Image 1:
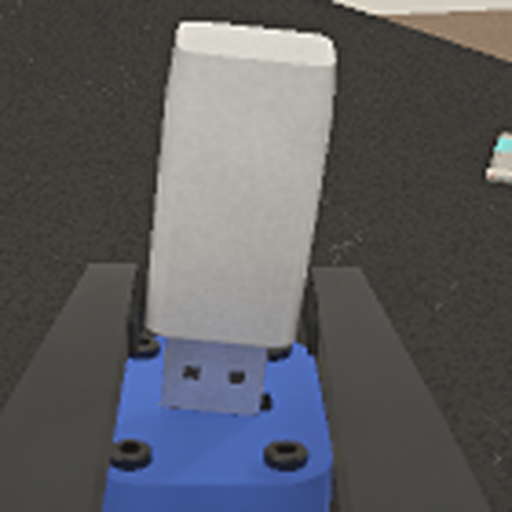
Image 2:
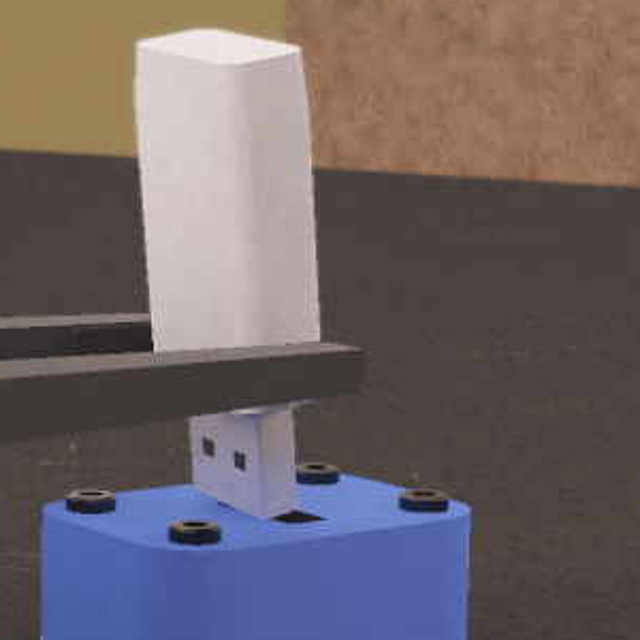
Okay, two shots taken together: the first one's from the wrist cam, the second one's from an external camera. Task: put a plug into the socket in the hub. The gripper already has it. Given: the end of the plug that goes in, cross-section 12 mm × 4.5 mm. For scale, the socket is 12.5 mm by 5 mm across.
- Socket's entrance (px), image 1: (221, 401)
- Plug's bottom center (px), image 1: (209, 402)
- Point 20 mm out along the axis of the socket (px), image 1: (223, 250)
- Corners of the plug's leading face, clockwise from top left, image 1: (161, 386), (258, 395), (258, 417), (159, 408)
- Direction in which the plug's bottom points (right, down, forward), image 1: [-0.11, 0.90, 0.43]
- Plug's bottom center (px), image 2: (245, 500)
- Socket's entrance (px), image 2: (271, 511)
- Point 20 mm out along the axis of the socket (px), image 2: (276, 316)
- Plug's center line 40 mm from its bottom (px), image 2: (221, 115)
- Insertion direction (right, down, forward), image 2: [-0.02, 0.99, 0.16]
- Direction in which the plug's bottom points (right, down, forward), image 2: [0.06, 0.94, 0.34]
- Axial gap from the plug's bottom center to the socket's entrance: 1.1 mm
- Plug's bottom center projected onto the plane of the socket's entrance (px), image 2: (245, 511)
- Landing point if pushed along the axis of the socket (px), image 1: (209, 409)
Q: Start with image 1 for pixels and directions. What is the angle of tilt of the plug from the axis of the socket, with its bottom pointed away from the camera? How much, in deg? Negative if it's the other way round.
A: 10
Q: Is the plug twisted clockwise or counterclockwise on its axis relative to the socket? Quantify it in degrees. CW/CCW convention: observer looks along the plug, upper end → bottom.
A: Clockwise, 1 degree
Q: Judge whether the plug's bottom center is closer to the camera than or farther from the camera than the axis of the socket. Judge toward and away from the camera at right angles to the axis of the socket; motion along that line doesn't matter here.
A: Closer
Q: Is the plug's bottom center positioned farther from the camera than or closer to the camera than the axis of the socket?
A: Closer
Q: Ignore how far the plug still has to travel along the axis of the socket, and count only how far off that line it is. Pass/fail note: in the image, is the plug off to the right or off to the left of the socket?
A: Off to the left
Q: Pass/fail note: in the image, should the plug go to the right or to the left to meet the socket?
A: To the right
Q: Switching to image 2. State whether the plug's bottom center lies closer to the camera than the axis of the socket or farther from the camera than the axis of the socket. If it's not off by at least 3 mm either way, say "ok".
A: ok
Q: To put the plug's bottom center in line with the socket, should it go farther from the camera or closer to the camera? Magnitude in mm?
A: Farther, 0.2 mm
